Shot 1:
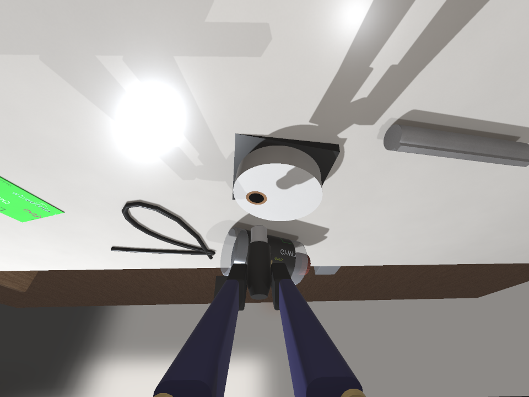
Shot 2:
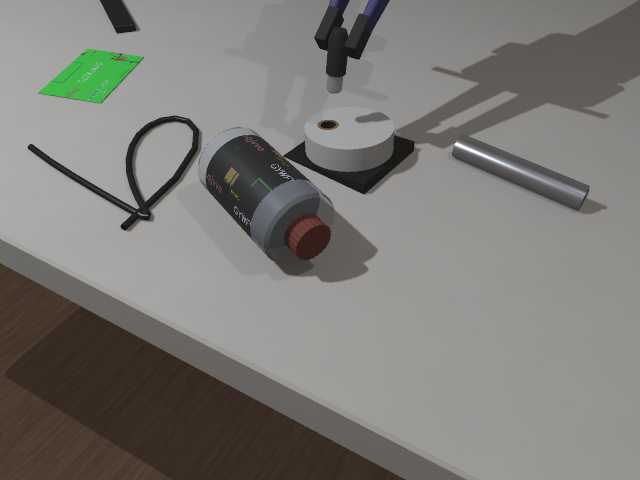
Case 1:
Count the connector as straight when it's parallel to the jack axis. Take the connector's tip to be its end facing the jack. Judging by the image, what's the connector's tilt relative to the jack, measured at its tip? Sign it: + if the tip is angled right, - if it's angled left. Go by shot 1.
-6°
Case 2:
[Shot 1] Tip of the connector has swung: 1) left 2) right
1
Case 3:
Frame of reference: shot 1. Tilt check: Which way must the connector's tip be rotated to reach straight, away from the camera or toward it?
The tip must be rotated 3° toward the camera.
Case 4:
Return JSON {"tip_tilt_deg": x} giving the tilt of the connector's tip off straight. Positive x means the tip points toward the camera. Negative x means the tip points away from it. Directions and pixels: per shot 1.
{"tip_tilt_deg": -3}
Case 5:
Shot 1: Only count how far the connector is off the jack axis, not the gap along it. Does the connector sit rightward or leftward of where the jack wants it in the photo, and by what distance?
Rightward, 4.6 mm
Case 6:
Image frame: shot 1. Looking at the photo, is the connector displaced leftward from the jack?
No
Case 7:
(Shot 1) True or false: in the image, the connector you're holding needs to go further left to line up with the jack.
True
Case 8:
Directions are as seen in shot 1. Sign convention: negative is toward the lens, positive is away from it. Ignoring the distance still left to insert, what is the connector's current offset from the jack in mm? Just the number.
-1.8
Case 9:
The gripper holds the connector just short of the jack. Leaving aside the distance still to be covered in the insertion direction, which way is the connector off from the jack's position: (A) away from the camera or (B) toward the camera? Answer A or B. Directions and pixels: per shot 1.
B
